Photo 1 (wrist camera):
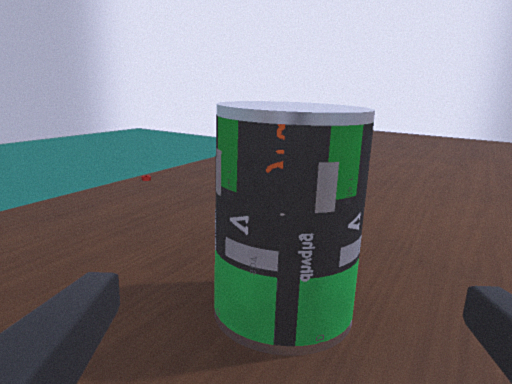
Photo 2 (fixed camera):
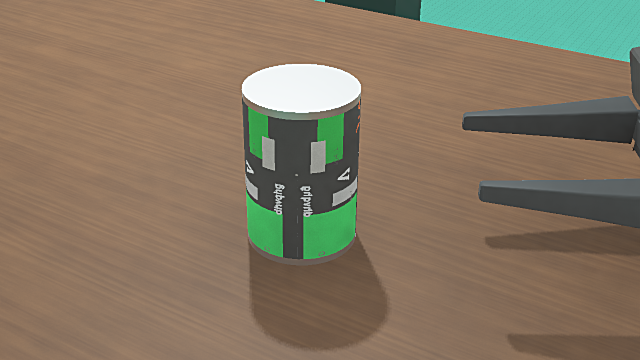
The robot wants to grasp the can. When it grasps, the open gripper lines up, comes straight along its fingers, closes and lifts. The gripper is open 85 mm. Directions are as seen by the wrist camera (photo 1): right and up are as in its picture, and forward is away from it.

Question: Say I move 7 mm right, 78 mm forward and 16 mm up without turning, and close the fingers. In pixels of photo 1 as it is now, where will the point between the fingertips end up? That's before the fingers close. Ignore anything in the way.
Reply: [293, 212]

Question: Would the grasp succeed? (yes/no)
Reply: no

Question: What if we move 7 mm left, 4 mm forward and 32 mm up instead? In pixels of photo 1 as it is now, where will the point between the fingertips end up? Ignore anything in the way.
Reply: [262, 167]
